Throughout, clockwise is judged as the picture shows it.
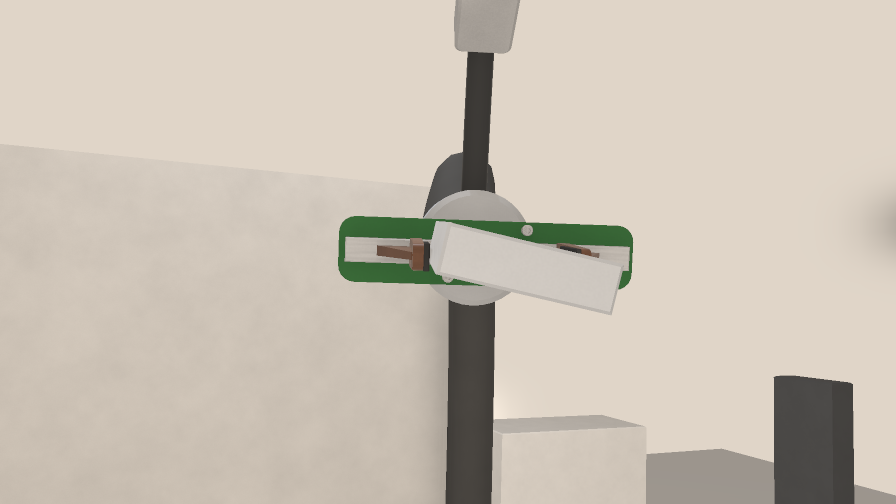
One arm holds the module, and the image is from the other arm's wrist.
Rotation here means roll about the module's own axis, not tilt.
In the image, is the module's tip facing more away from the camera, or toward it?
Toward
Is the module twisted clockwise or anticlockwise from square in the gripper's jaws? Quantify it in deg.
11° clockwise
